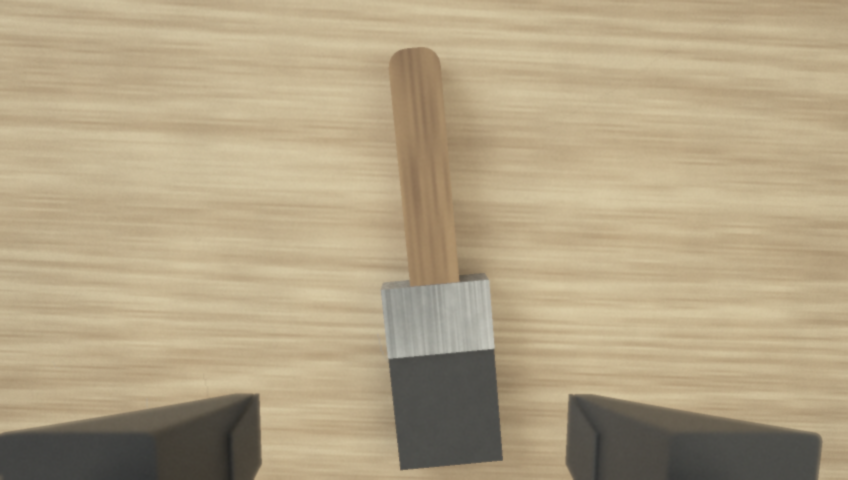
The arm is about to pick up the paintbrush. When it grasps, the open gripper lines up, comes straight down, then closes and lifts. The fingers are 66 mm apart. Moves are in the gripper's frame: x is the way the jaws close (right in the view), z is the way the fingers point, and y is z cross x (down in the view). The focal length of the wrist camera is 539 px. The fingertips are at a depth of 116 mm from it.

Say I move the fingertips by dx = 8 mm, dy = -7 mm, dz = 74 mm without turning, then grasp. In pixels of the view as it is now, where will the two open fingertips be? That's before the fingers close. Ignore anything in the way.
(344, 308) and (532, 309)

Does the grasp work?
No
